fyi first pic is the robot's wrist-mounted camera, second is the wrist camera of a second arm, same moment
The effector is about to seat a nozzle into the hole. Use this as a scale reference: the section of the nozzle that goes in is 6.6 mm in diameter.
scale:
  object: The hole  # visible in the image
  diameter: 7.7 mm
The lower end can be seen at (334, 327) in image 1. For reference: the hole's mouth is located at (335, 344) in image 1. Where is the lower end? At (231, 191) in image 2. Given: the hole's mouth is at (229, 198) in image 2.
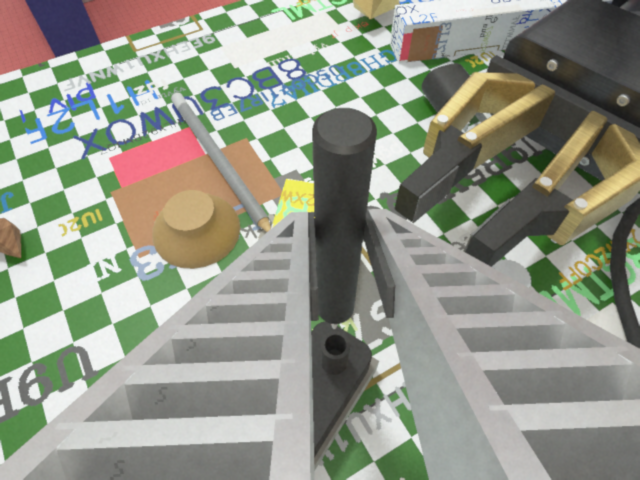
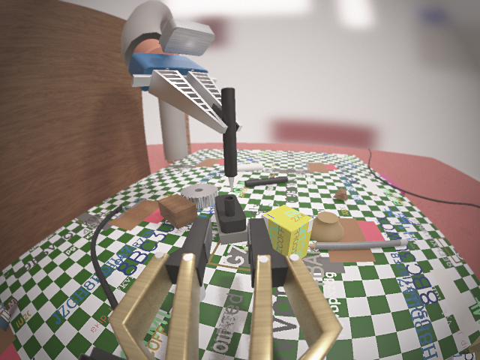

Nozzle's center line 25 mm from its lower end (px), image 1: (336, 294)
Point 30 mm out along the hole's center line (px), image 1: (338, 309)
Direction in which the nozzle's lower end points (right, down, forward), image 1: [0.01, 0.54, 0.84]
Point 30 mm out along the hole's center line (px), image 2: (227, 168)
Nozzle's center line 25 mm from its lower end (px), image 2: (230, 165)
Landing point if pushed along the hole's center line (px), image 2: (232, 199)
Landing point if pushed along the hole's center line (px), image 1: (333, 335)
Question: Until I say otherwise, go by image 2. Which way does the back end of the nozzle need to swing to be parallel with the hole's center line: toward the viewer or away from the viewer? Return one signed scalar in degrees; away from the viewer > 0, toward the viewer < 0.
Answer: -0.2
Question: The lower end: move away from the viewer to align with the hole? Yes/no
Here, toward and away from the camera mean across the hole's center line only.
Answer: Yes
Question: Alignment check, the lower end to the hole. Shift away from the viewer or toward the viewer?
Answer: Away
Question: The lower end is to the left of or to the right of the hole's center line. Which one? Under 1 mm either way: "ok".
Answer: Right
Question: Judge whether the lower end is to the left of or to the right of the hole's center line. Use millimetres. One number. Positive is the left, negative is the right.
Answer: -2.7
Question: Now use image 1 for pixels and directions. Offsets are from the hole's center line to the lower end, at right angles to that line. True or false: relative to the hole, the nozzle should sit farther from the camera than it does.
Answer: False
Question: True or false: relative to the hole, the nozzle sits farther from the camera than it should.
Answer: True
